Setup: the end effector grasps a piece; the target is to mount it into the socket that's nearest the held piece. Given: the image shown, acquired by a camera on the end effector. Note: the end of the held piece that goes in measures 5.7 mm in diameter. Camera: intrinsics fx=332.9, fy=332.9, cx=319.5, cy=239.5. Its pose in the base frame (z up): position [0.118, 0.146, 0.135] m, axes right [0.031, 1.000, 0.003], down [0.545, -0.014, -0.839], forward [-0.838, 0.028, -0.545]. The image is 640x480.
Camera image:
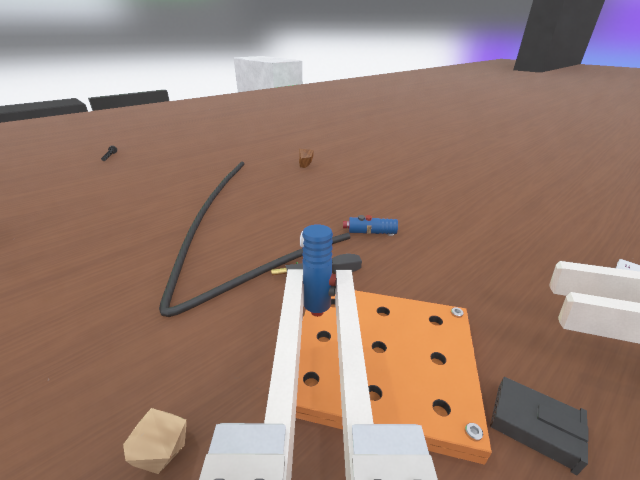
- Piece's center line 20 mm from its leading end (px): [317, 275]
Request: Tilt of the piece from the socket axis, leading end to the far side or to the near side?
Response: Near side
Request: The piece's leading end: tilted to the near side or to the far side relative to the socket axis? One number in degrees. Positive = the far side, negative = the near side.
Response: -4
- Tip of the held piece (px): [317, 312]
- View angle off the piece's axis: 49°
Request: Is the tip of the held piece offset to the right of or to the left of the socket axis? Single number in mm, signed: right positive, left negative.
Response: -3.0
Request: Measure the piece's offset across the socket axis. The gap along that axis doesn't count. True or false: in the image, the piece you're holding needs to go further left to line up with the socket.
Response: False
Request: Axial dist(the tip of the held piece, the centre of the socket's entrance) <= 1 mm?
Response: No
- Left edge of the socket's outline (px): [317, 336]
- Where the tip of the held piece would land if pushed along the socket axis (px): [317, 341]
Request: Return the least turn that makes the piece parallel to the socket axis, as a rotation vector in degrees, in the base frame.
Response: [0, 4, 0]
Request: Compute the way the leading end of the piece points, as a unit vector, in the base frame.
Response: [0.07, 0.00, -1.00]
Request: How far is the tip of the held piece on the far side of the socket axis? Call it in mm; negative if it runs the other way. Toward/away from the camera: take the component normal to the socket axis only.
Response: -3.1
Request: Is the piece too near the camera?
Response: Yes
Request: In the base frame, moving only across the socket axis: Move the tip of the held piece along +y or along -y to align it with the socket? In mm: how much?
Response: 3.2 mm +y
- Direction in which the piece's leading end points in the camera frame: [0.00, 0.87, 0.48]
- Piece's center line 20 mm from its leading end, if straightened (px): [317, 277]
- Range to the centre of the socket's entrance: 16.7 cm
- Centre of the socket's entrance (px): [323, 336]
